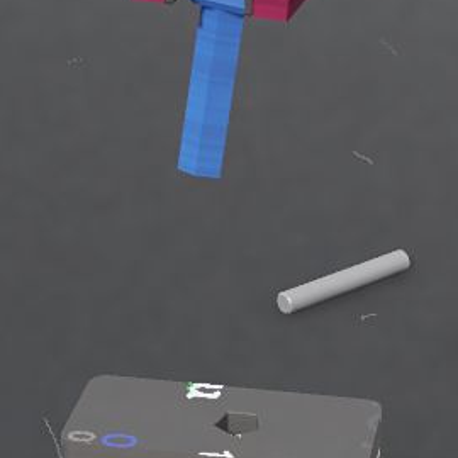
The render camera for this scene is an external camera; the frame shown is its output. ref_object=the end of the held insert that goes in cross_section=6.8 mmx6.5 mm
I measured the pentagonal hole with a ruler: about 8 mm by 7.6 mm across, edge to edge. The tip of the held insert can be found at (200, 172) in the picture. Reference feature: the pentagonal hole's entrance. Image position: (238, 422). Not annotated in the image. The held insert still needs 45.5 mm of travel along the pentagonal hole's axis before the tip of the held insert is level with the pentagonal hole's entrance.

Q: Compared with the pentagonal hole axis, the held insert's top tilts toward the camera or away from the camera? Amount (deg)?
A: away, 13°

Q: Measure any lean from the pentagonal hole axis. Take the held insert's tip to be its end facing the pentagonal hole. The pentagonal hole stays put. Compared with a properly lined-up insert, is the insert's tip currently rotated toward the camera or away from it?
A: The tip is rotated 13° toward the camera.

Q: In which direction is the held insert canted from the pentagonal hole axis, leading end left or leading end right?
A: left

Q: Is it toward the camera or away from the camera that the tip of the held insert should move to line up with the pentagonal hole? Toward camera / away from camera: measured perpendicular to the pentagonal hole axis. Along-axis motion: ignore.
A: toward

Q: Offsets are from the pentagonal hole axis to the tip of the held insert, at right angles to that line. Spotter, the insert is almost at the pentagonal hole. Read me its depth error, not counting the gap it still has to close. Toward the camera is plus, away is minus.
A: -4 mm

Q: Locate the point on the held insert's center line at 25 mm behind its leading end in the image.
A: (223, 18)

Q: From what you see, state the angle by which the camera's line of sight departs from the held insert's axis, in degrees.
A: 80°

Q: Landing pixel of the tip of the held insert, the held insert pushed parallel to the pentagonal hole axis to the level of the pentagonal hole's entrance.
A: (205, 411)
